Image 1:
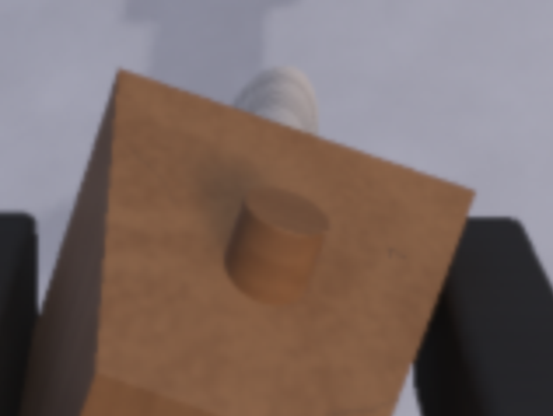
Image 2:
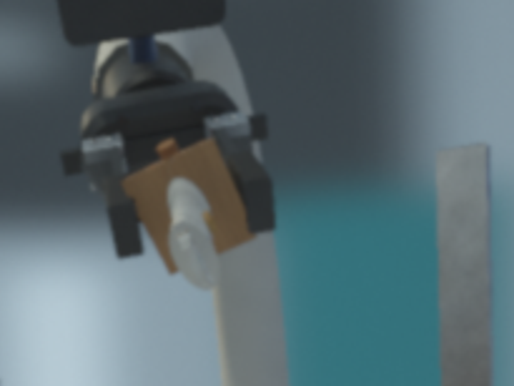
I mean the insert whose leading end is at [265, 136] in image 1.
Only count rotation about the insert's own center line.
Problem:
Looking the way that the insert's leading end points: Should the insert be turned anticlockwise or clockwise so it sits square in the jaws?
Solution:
anticlockwise
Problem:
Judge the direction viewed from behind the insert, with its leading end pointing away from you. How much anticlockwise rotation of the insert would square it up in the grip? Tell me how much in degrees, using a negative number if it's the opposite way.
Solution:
16.9
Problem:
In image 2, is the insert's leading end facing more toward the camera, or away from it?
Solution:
toward
